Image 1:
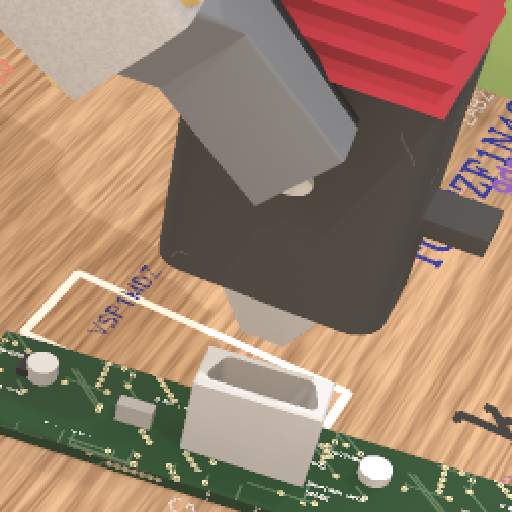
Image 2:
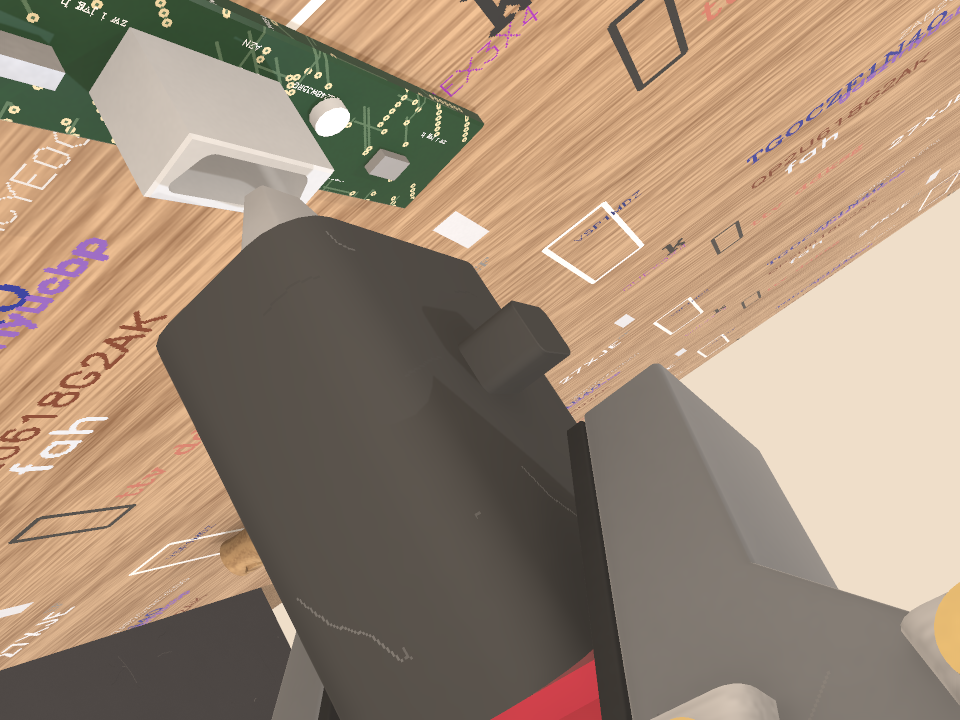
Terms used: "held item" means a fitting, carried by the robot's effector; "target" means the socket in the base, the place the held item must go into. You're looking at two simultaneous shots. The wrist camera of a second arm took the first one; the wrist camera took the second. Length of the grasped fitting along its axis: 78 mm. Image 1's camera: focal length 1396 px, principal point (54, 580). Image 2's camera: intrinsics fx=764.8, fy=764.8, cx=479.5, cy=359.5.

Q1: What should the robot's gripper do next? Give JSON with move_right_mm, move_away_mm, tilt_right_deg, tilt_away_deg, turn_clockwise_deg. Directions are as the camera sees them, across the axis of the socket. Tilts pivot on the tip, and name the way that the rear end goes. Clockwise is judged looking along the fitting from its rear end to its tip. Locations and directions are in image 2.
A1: {"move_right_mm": -1.8, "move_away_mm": 4.3, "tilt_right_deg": 0, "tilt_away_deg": 0, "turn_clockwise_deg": -7}
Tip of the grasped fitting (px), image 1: (264, 334)
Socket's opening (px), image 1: (265, 381)
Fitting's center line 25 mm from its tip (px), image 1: (295, 212)
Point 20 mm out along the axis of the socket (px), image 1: (289, 289)
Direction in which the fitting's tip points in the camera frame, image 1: [-0.07, 0.61, 0.79]
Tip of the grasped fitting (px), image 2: (274, 198)
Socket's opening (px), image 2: (248, 184)
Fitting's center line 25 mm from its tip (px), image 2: (380, 379)
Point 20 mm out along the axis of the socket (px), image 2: (324, 316)
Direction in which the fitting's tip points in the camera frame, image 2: [-0.52, -0.81, 0.27]
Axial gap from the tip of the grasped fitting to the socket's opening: 6.2 mm
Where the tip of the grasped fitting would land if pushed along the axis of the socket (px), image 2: (250, 157)
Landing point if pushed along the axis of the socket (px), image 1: (257, 362)
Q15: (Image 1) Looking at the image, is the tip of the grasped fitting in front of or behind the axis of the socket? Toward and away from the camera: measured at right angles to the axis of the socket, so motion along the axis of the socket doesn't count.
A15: Behind
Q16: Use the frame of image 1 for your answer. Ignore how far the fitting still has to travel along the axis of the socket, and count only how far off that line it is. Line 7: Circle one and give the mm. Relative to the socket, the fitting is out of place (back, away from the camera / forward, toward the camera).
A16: Back, away from the camera, 4.2 mm
